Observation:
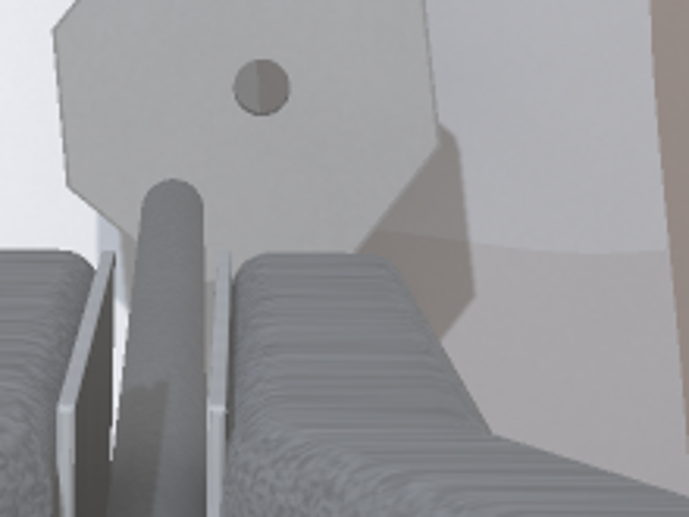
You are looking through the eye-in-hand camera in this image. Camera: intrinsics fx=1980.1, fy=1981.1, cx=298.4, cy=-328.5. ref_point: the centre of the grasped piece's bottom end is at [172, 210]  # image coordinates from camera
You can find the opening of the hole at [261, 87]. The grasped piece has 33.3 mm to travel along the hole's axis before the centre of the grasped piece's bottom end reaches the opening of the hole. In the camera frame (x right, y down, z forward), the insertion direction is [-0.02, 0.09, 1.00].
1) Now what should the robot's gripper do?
Tilt the grasped piece's rear end 3° up in the image, pivoting on its tip. Shift the grasped piece 6.4 mm right and 4.7 mm up in the image. Then guide it straight in.
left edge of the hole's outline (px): [233, 87]
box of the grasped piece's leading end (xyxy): [141, 179, 203, 241]
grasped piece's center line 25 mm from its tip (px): [167, 313]
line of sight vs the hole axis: 7°
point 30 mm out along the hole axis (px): [262, 136]
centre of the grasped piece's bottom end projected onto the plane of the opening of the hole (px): [189, 142]
